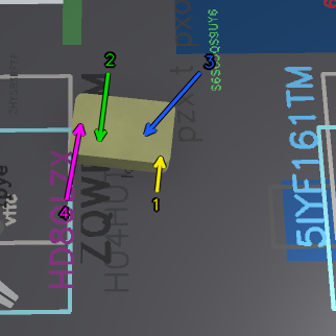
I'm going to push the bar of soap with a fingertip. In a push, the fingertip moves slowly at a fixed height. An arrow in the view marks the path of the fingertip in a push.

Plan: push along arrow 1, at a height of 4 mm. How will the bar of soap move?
It slides, and turns counterclockwise by about 25° (seen from above).

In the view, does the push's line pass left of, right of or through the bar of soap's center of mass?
Right of it

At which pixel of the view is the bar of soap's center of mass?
(122, 133)

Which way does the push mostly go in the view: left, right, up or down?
up
